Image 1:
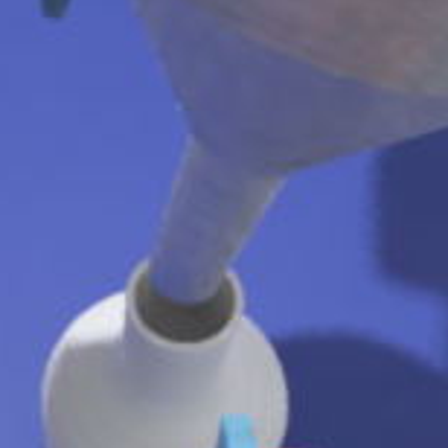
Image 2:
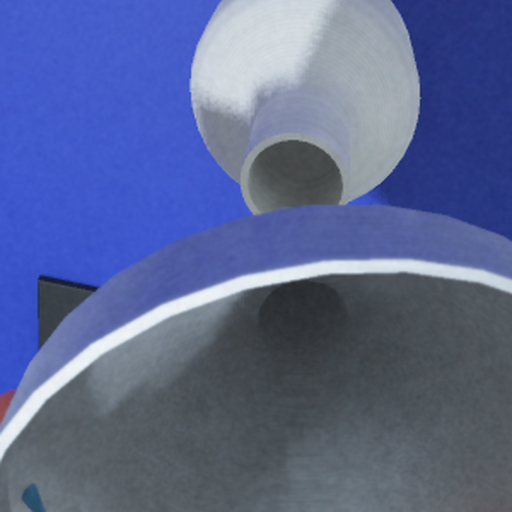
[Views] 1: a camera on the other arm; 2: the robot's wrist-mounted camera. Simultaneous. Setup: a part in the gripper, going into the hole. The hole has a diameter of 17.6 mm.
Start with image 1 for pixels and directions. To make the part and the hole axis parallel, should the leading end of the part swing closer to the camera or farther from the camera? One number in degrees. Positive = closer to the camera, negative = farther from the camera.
-7

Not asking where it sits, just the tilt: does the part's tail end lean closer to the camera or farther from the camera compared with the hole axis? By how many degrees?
7° farther

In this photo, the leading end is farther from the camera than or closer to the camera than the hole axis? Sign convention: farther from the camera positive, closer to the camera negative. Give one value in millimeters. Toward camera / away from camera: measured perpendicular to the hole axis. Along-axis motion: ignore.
-3

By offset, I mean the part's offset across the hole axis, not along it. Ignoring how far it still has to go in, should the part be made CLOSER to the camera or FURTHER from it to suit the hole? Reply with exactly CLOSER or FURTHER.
FURTHER

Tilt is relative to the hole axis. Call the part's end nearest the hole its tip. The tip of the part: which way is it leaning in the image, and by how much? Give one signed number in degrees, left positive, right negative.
9°

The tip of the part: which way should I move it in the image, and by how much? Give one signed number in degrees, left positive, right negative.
-9°
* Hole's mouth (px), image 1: (184, 298)
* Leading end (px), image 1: (183, 273)
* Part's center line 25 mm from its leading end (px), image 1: (234, 163)
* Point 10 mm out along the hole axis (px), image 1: (191, 267)
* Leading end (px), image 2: (288, 238)
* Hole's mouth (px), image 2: (295, 185)
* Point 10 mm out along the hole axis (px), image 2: (292, 211)
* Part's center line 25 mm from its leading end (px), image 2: (300, 305)
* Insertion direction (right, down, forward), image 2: [-0.02, -0.64, 0.77]
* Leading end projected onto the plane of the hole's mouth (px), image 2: (293, 202)
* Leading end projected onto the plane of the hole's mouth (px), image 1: (175, 313)
